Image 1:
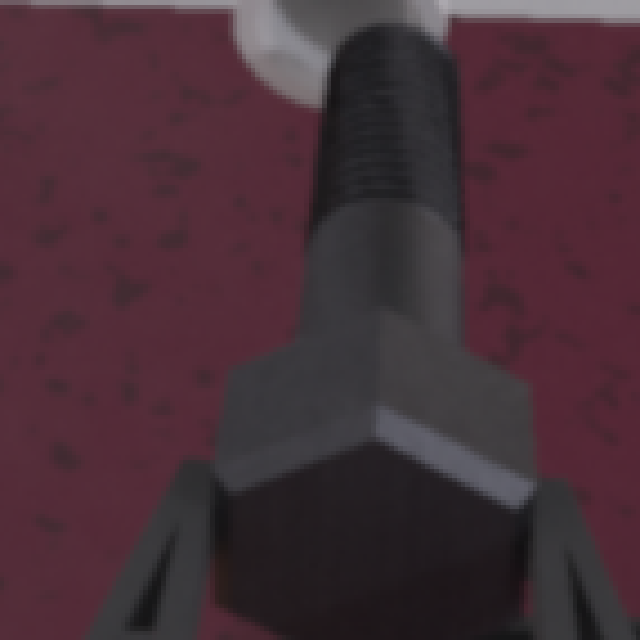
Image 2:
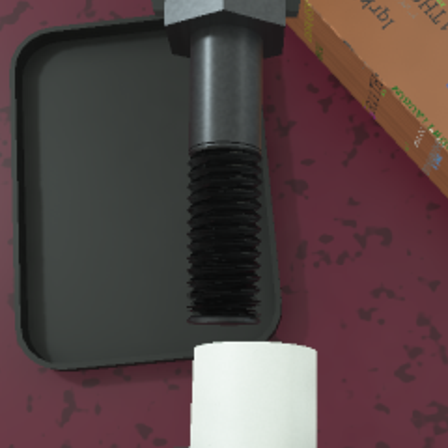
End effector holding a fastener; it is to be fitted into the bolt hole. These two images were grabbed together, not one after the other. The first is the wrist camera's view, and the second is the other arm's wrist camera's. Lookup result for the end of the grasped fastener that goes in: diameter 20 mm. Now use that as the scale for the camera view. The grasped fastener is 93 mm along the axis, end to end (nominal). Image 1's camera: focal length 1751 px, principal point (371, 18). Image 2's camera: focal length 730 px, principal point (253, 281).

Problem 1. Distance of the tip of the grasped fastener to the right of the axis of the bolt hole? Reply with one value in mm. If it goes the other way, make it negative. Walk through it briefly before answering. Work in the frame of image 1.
Leading end at (392, 78), bolt hole at (338, 27)
Gap along the axis ≈ 7.4 mm
Pushed straight in, it lands at (395, 47)
Its miss has a component of 58.0 px right
Scale that way ≈ 6.8 px/mm
Offset = 58.0 / 6.8 = 8.5 mm
Answer: 8.5

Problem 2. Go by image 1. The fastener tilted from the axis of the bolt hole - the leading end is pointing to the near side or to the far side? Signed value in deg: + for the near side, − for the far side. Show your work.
If it were straight, the fastener would be seen about 38° from end-on
It's seen about 30° from end-on
Its tail end leans 38 - 30 = 8° to the near side, so its leading end points to the far side
Answer: -8

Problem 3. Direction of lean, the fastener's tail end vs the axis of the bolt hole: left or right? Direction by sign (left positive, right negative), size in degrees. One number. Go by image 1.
-1

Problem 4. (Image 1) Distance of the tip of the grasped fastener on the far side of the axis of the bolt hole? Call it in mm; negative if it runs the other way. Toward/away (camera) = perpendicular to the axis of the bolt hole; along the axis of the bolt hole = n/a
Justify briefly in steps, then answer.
Image 1: leading end at (392, 78), bolt hole at (338, 27)
Image 2: leading end at (223, 323), bolt hole at (255, 351)
Let g be the gap along the axis, d the offset away from image 1's camera, and s the offset to the right in image 1
s ≈ 8.5 mm
In image 1 it looks 6.3 mm out along the axis: 0.6 g + 0.8 d - 0.02 s = 6.3
In image 2 it looks 6.9 mm out along the axis: 0.99 g - 0.15 d - 0.01 s = 6.9
Solving: g = 7.4 mm, d = 2.5 mm
Answer: 2.5
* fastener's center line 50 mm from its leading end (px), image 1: (383, 290)
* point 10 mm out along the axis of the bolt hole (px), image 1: (333, 70)
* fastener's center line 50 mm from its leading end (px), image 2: (225, 136)
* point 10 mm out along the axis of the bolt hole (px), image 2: (256, 312)
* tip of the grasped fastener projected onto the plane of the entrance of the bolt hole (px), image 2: (222, 352)

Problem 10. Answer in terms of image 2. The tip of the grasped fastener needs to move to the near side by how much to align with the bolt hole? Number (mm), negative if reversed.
3.1

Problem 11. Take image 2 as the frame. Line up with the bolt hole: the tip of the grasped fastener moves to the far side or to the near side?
near side
